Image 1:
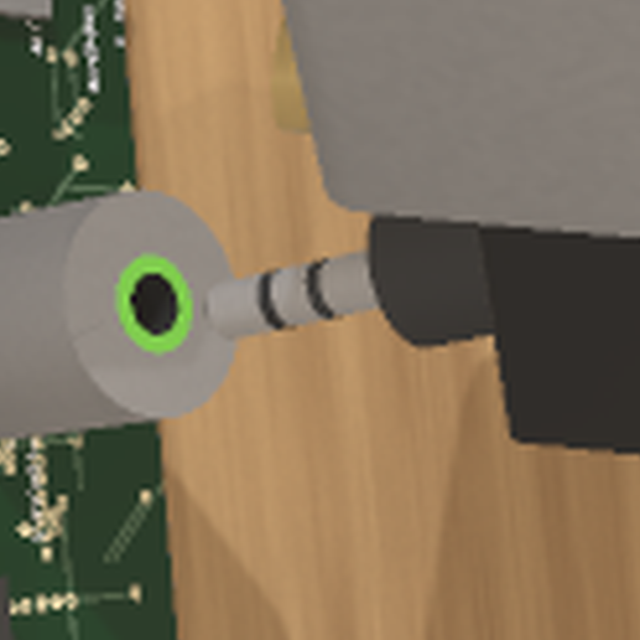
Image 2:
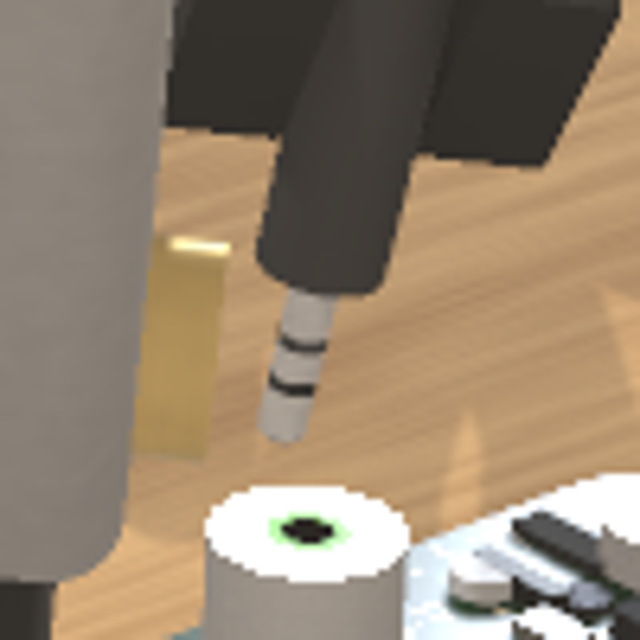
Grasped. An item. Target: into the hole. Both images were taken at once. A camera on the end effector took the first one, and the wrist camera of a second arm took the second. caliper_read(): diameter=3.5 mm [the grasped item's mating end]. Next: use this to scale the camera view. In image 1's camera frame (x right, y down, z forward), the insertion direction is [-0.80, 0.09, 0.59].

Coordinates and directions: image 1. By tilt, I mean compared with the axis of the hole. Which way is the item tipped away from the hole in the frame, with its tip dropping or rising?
dropping
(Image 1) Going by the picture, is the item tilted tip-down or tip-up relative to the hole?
tip-down
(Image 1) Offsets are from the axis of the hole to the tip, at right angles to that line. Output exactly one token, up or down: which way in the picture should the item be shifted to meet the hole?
up
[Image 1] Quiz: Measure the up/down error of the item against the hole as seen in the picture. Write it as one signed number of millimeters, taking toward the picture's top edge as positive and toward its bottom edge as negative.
-1.2 mm
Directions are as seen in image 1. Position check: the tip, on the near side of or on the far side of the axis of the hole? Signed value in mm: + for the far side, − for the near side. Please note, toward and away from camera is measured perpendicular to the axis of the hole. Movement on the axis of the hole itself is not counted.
-2.0
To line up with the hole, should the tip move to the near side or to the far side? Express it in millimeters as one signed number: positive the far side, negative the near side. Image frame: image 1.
2.0
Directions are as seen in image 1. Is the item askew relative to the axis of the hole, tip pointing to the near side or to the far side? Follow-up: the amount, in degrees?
10° to the near side
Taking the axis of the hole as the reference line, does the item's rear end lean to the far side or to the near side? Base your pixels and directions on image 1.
far side
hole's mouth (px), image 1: [154, 304]
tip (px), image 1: [218, 313]
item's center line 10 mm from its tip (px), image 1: [355, 282]
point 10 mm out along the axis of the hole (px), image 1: [268, 284]
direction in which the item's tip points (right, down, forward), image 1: [-0.88, 0.16, 0.46]
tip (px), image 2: [279, 434]
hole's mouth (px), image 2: [307, 531]
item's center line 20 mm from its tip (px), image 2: [337, 190]
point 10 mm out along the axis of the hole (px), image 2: [314, 406]
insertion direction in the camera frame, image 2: [0.00, 0.91, 0.41]
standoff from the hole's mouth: 7.5 mm
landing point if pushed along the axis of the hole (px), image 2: [275, 527]
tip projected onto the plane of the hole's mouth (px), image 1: [134, 327]
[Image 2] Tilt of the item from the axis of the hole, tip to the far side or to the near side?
far side
